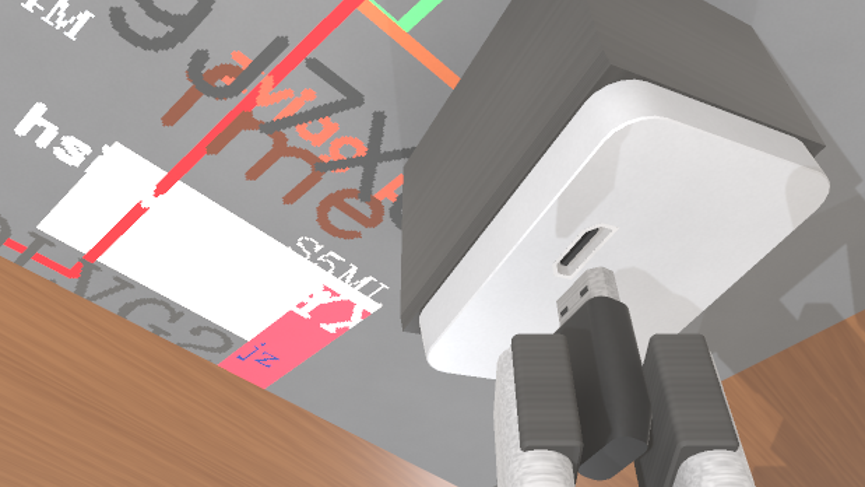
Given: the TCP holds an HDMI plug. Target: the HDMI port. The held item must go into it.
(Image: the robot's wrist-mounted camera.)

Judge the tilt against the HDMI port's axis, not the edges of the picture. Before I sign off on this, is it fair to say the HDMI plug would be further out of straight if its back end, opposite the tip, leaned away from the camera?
No
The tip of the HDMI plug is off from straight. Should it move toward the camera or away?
toward
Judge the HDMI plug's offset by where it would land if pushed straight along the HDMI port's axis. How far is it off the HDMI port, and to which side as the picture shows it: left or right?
2.6 mm to the left
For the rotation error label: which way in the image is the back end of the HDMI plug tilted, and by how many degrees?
Left, 7°
